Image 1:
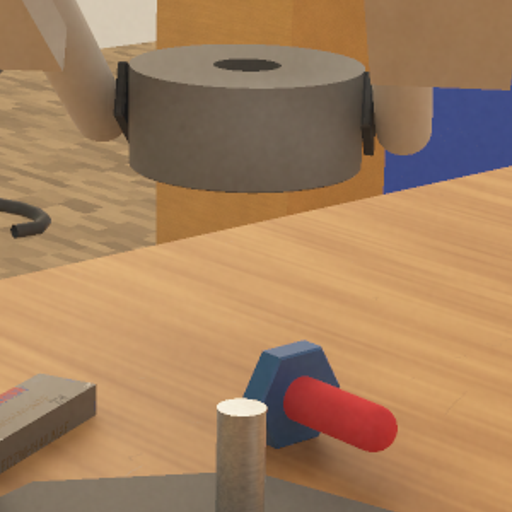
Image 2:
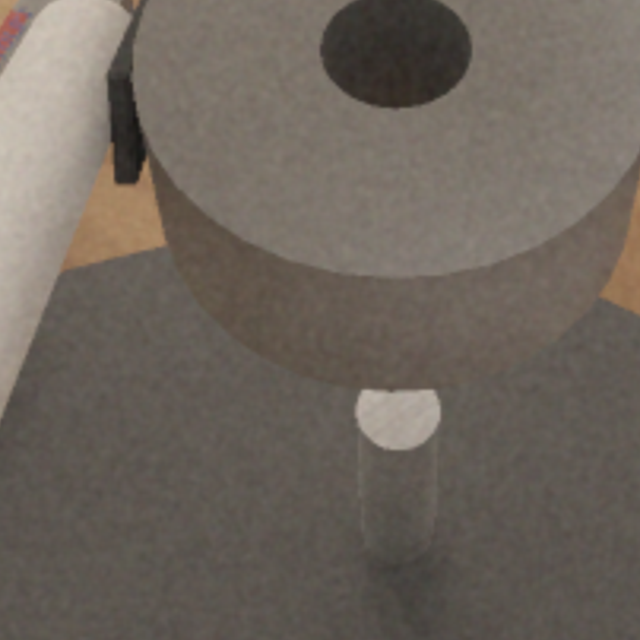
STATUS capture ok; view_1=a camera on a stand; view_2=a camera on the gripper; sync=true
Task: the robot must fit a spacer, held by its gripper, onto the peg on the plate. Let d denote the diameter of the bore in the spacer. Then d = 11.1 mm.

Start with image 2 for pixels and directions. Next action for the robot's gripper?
It's lined up and straight, so guide it straight on.
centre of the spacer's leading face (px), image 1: [245, 164]
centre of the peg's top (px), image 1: [241, 407]
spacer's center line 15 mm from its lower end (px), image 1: [247, 75]
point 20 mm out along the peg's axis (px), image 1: [243, 297]
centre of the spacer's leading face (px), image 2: [395, 175]
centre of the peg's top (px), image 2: [398, 410]
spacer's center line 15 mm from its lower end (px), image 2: [396, 61]
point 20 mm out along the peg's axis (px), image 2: [398, 314]
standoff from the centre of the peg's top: 43 mm
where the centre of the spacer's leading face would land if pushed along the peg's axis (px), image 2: [395, 409]
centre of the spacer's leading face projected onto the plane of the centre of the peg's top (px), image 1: [240, 407]
